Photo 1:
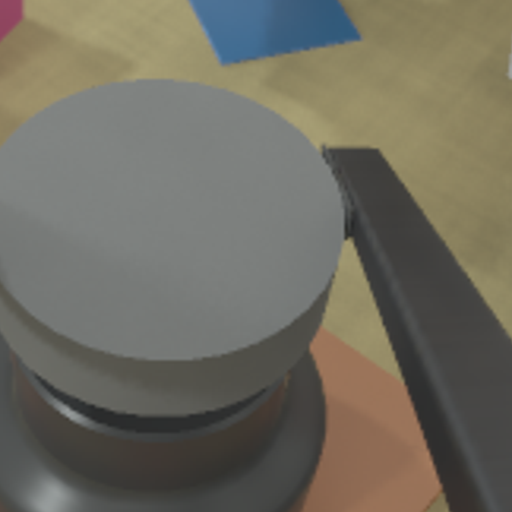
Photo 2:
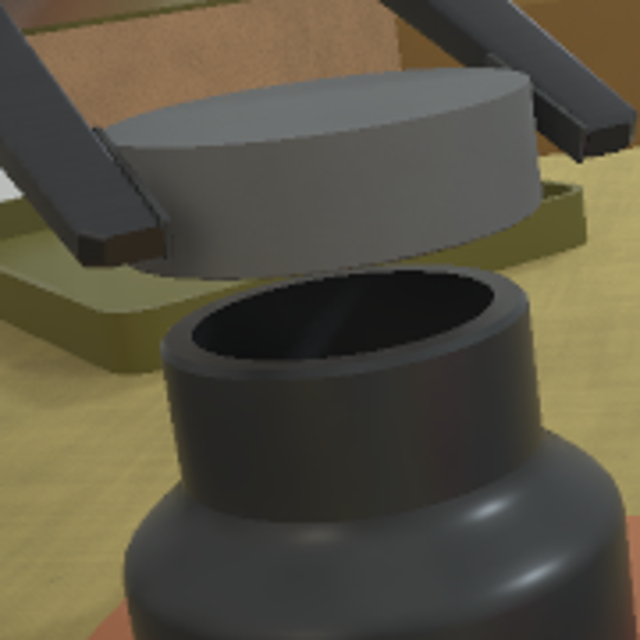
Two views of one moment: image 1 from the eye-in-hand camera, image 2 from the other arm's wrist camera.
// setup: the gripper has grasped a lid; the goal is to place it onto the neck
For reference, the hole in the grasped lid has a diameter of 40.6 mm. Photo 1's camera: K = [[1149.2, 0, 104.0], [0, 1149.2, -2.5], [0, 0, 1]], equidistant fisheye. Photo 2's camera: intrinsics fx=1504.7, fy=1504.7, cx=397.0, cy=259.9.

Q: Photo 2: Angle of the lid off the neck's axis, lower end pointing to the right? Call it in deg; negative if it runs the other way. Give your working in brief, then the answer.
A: Lower end at [331, 222]
10 mm back along its center line: [318, 130]
If it were straight, that would be at [318, 130]
The difference has a component of 0.0 px to the right
At about 9.53 px/mm, that's 0.0 / 9.53 = 0.0 mm
Its top leans asin(0.0 / 10) = 0° that way
Final answer: 0

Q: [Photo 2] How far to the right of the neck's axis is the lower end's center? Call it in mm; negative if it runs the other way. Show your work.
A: Lower end at [331, 222], neck at [343, 311]
Gap along the axis ≈ 9.9 mm
Pushed straight on, it lands at [343, 311]
Its miss has a component of 0.6 px to the right
Scale that way ≈ 9.26 px/mm
Offset = 0.6 / 9.26 = 0.1 mm
Final answer: 0.1
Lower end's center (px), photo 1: [157, 268]
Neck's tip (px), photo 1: [154, 312]
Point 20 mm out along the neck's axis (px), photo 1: [162, 220]
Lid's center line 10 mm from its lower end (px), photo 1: [161, 220]
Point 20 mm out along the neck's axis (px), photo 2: [317, 129]
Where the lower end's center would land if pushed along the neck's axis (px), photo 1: [154, 311]
